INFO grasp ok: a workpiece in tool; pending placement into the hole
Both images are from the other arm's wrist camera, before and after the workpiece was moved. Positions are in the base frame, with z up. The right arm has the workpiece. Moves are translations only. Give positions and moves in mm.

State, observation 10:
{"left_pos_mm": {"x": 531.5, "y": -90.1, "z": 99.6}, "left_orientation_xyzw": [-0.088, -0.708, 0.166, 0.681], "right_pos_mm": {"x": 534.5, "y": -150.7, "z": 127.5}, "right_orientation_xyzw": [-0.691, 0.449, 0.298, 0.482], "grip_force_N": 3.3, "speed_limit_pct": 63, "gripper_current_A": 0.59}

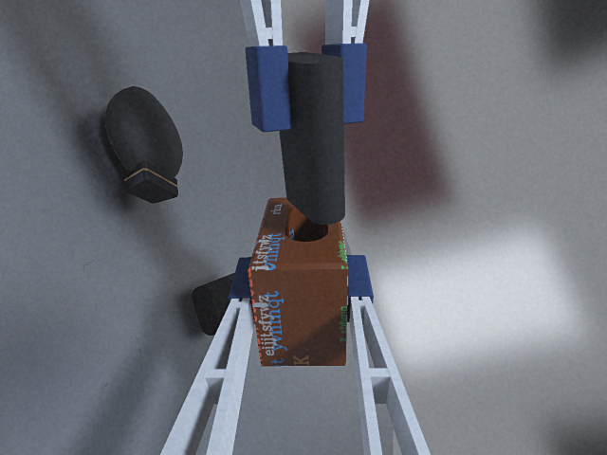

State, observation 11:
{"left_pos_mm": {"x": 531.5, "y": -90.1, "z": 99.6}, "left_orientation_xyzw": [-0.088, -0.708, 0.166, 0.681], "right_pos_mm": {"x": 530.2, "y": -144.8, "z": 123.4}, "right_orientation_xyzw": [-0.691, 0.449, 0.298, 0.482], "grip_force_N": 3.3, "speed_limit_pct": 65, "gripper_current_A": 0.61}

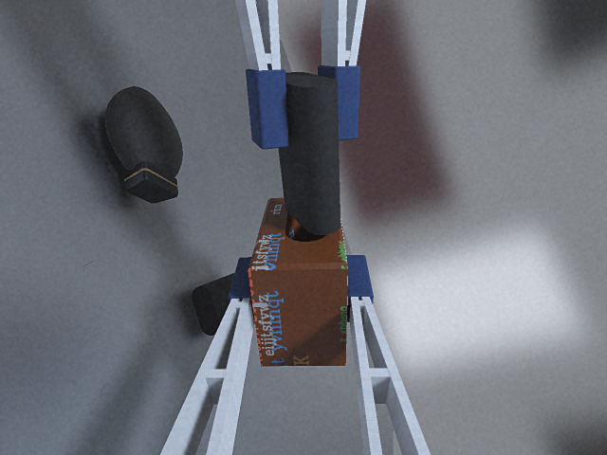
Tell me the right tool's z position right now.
123.4 mm
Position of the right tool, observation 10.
{"x": 534.5, "y": -150.7, "z": 127.5}
